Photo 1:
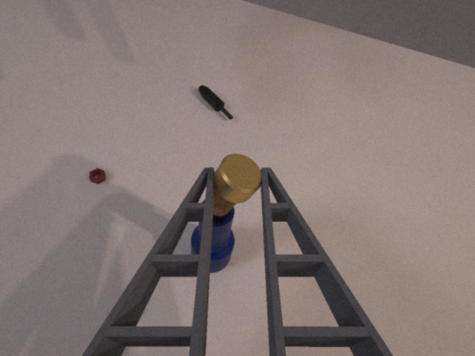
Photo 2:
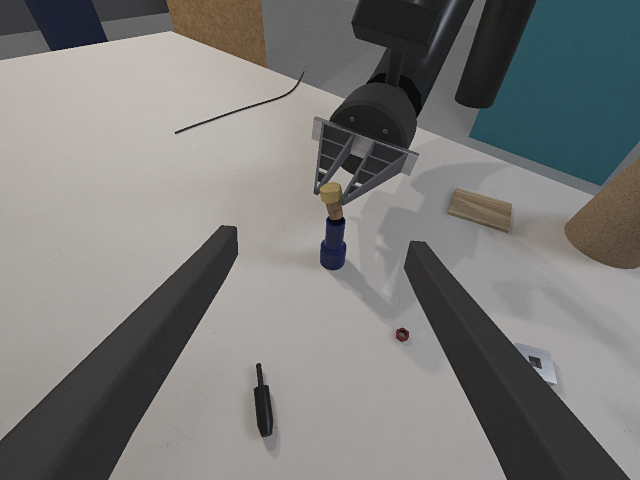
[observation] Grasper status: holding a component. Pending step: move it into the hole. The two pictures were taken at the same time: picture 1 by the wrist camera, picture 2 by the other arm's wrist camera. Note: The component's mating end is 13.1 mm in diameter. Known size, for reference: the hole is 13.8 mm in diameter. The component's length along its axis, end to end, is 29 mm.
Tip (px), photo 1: (217, 204)
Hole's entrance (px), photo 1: (217, 210)
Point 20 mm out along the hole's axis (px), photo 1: (220, 187)
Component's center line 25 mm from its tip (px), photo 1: (239, 176)
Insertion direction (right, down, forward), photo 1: [-0.12, 0.59, 0.80]
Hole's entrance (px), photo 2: (335, 220)
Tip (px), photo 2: (336, 215)
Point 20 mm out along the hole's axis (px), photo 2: (337, 202)
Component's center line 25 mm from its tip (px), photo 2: (330, 191)
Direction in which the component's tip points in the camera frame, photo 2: [0.22, 0.77, 0.60]
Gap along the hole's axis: 5.4 mm
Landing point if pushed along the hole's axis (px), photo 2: (335, 220)
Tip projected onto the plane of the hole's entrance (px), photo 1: (216, 209)
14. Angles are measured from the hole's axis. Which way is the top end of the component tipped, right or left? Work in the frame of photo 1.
It's tipped right.
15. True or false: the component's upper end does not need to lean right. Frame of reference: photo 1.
true
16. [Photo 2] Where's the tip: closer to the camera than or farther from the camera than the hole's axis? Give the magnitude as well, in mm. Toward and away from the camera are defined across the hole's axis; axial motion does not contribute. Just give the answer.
Closer, 0.3 mm
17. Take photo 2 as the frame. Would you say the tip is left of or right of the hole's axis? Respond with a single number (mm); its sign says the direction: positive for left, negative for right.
+0.1
